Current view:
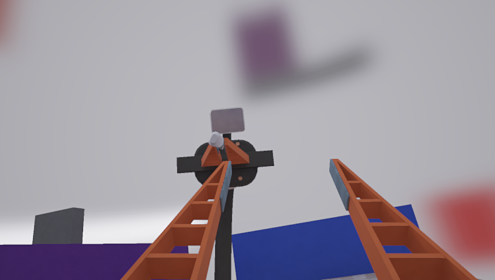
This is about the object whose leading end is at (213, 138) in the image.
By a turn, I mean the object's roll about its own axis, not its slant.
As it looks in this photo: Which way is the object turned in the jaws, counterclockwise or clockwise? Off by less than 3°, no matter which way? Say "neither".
Clockwise
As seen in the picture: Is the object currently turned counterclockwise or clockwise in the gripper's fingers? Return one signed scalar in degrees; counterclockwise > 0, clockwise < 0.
-28
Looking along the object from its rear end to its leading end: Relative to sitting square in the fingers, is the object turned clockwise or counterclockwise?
Counterclockwise
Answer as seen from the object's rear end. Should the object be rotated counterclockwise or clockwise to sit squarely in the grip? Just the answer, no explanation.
Clockwise
